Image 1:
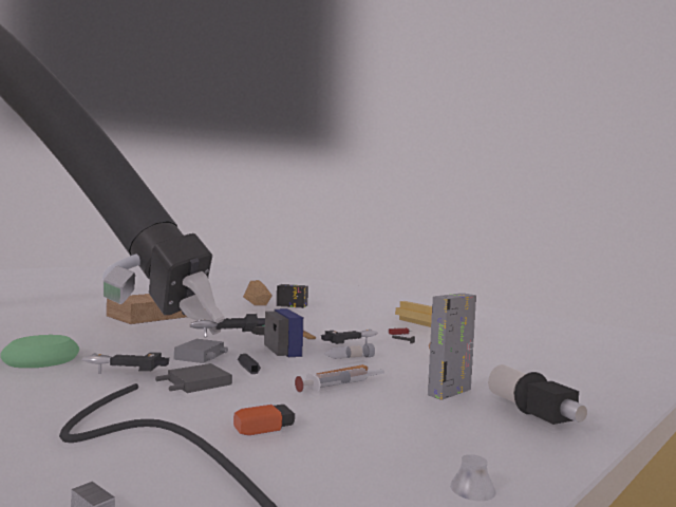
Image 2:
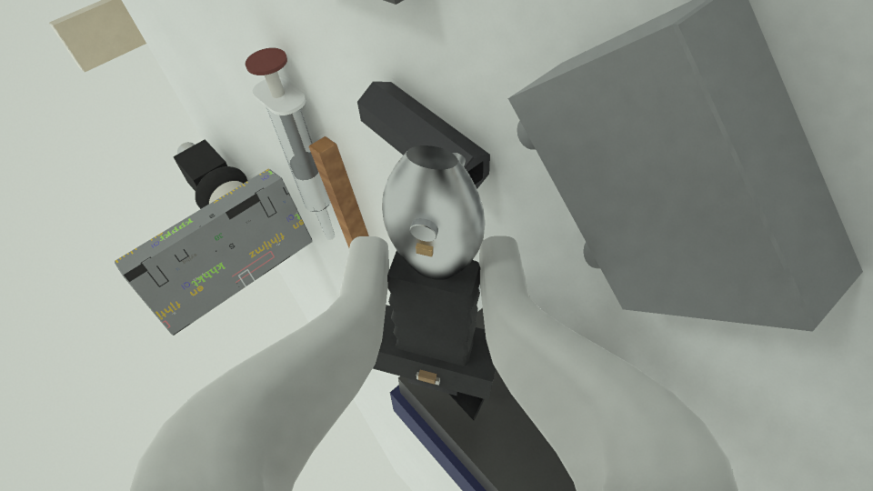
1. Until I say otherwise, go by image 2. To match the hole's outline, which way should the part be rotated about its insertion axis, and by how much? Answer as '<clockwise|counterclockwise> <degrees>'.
clockwise 33

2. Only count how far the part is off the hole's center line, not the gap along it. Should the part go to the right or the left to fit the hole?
It should go to the right.

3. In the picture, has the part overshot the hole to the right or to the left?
It has overshot to the left.

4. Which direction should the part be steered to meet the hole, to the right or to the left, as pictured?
It should be steered to the right.

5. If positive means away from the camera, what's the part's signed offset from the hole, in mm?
-2.8 mm

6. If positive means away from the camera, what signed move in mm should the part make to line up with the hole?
+2.8 mm

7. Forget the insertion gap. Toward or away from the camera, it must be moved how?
Away from the camera
